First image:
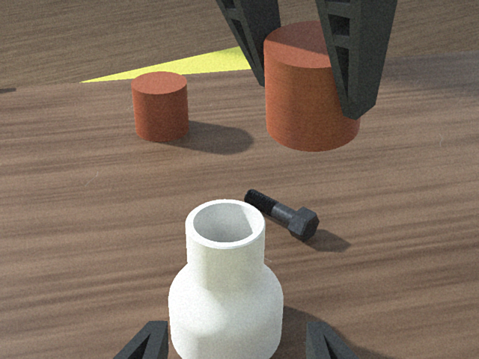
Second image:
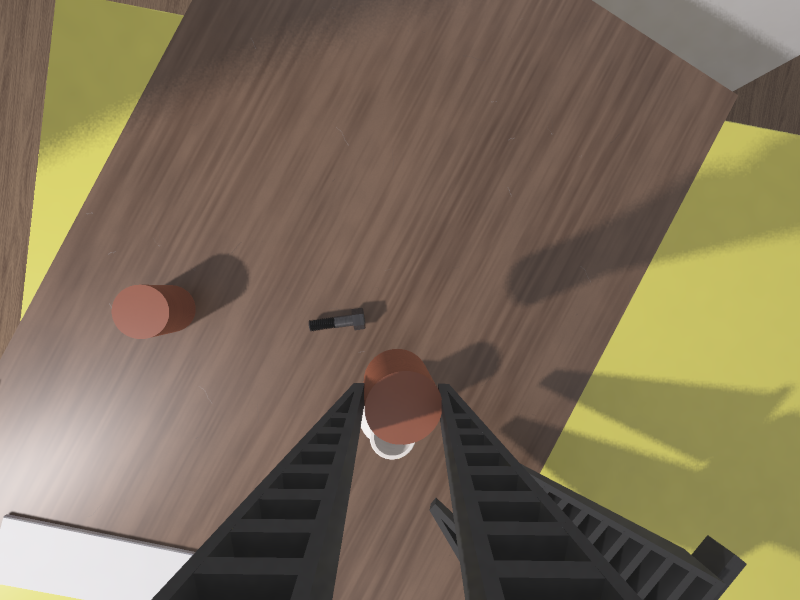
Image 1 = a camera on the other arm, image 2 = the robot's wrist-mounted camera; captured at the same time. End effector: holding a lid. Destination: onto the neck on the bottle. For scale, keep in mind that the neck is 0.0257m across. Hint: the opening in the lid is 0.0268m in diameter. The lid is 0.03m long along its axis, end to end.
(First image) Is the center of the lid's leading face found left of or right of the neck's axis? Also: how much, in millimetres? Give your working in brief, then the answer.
Leading end at (312, 124), neck at (225, 221)
Gap along the axis ≈ 22.5 mm
Pushed straight on, it lands at (307, 180)
Its miss has a component of 80.1 px right
Scale that way ≈ 2.95 px/mm
Offset = 80.1 / 2.95 = 27.2 mm
Final answer: Right, 27.2 mm
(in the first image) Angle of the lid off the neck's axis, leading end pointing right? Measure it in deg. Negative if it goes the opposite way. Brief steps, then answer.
Leading end at (312, 124)
20 mm back along its center line: (314, 71)
If it were straight, that would be at (317, 68)
The difference has a component of 3.7 px left
At about 3.2 px/mm, that's 3.7 / 3.2 = 1.2 mm
Its rear end leans asin(1.2 / 20) = 3° that way, so its leading end points right
Final answer: 3
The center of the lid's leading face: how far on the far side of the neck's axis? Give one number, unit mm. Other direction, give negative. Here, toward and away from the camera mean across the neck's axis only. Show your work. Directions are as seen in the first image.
The first image: leading end at (312, 124), neck at (225, 221)
The second image: leading end at (396, 379), neck at (393, 436)
Let g be the gap along the axis, d the offset away from the first image's camera, and s the offset to the right in the first image
s ≈ 27.1 mm
In the first image it looks 32.3 mm out along the axis: 0.79 g + 0.61 d - 0.06 s = 32.3
In the second image it looks -25.0 mm out along the axis: 0.41 g - 0.72 d - 0.56 s = -25.0
Solving: g = 22.5 mm, d = 26.5 mm
Final answer: 26.5
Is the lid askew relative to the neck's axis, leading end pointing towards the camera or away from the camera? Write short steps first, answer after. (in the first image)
If it were straight, the lid would be seen about 62° from end-on
It's seen about 56° from end-on
Its rear end leans 62 - 56 = 6° towards the camera, so its leading end points away from the camera
Final answer: Away
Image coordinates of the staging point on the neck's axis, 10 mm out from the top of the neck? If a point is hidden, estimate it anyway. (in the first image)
(225, 196)
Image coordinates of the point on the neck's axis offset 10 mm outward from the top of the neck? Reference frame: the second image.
(394, 445)
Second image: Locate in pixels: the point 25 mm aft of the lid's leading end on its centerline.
(402, 403)
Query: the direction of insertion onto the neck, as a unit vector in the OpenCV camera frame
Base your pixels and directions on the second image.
[-0.08, -0.04, 1.00]
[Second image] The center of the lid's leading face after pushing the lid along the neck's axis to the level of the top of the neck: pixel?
(393, 368)
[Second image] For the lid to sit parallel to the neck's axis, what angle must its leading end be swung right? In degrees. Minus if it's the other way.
1
